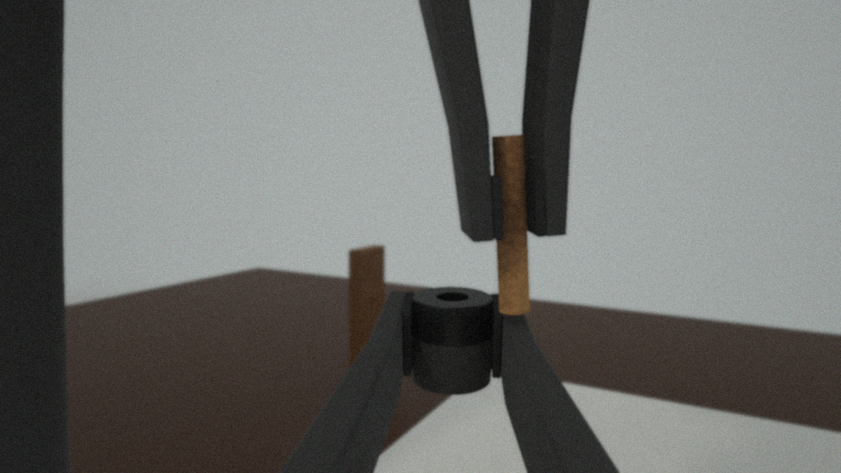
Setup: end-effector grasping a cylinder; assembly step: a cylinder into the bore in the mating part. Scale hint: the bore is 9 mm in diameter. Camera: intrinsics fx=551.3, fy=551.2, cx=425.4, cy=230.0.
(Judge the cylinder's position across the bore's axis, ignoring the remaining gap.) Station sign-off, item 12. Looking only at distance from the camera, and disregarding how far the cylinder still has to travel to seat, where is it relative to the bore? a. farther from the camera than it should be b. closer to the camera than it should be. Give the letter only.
b
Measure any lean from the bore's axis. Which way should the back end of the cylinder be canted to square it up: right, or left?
It should be canted right.
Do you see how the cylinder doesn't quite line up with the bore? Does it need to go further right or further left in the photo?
It needs to go further left.
